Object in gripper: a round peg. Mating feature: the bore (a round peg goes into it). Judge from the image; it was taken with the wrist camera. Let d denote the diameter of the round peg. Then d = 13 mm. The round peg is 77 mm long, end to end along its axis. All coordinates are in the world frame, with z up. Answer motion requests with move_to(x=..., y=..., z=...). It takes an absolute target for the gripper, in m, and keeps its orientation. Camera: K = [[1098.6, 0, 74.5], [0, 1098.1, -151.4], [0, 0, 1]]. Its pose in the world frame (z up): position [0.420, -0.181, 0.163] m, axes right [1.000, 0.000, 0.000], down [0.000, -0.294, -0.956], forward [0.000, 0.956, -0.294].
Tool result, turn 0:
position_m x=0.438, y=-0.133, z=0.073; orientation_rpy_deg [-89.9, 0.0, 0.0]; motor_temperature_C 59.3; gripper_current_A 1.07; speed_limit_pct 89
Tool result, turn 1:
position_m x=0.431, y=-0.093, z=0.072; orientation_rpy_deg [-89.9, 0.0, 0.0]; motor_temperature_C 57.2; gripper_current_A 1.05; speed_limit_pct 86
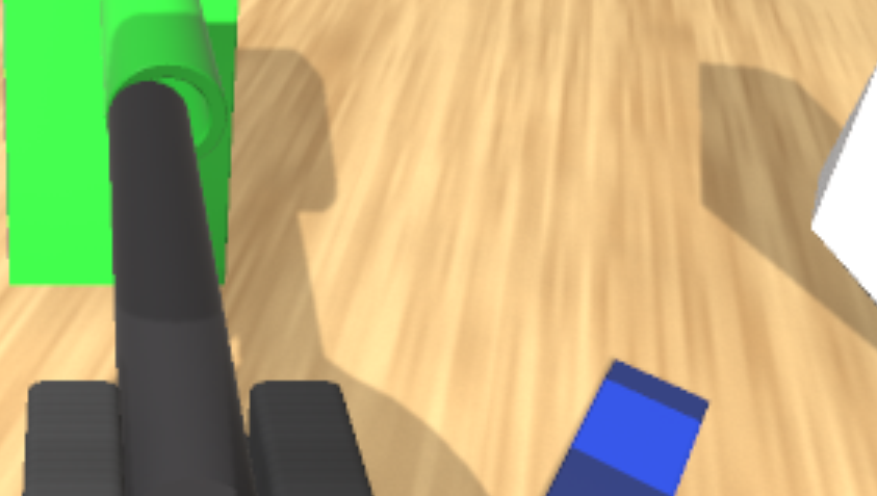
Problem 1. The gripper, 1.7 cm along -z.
move_to(x=0.431, y=-0.093, z=0.055)
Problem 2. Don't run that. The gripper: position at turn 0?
x=0.438, y=-0.133, z=0.073
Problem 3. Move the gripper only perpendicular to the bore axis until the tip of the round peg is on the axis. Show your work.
Now at x=0.431, y=-0.093, z=0.072
Move by x=0.003, y=0.000, z=-0.001
x: 0.431 + 0.003 = 0.434
y: -0.093 + 0.000 = -0.093
z: 0.072 - 0.001 = 0.071
=> move_to(x=0.434, y=-0.093, z=0.071)
